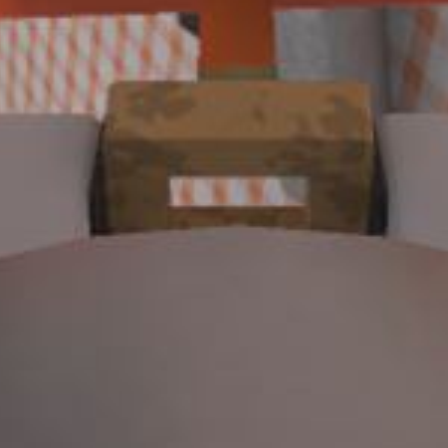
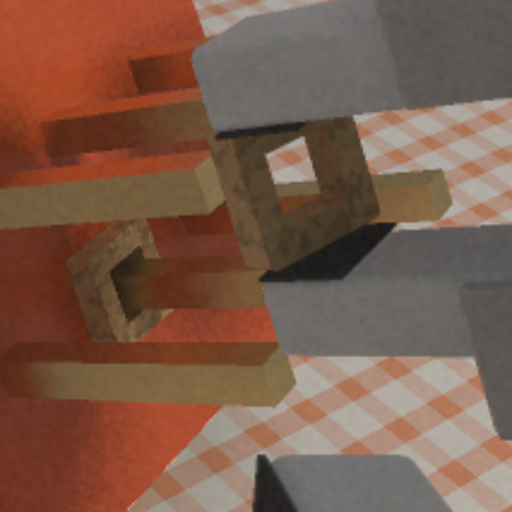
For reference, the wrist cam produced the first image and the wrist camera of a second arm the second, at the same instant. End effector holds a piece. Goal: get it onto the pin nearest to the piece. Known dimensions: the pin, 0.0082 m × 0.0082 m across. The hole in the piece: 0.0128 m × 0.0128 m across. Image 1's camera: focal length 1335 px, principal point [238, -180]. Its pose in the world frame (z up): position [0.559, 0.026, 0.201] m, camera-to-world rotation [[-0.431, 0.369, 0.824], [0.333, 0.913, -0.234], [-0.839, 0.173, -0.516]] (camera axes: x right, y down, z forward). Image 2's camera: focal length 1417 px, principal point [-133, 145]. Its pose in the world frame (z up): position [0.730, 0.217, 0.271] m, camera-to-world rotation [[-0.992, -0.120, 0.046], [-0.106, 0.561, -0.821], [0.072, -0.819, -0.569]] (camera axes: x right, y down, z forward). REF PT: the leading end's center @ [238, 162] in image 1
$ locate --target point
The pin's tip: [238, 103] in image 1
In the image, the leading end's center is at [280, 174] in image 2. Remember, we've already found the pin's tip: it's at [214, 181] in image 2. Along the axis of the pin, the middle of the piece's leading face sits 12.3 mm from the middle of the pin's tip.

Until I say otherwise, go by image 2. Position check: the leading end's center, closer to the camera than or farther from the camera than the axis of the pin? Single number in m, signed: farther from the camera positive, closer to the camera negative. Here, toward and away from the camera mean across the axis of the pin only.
+0.0002
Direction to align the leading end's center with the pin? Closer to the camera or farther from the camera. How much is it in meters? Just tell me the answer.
closer, 0.0002 m
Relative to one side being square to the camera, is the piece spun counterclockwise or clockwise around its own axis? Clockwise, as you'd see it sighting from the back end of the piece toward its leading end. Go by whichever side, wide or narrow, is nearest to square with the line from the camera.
counterclockwise
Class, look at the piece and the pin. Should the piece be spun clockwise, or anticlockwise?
anticlockwise
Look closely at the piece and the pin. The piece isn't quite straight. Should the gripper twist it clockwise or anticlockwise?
anticlockwise
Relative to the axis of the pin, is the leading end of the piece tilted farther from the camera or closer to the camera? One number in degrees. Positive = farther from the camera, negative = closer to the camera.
+21
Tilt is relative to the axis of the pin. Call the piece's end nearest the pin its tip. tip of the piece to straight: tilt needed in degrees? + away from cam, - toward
-21°
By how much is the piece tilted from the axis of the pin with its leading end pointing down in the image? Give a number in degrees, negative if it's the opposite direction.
-7
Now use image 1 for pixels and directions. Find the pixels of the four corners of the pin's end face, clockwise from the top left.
[197, 68], [277, 66], [279, 138], [200, 140]
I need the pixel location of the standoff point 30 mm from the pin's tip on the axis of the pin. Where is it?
[238, 277]
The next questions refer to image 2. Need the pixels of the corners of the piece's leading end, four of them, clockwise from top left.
[203, 134], [314, 81], [352, 211], [245, 268]
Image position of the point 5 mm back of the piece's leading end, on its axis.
[301, 176]
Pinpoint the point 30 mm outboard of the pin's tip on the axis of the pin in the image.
[383, 165]
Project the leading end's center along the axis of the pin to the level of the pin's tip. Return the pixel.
[214, 180]
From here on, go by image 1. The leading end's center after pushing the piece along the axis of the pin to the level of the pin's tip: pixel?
[238, 101]
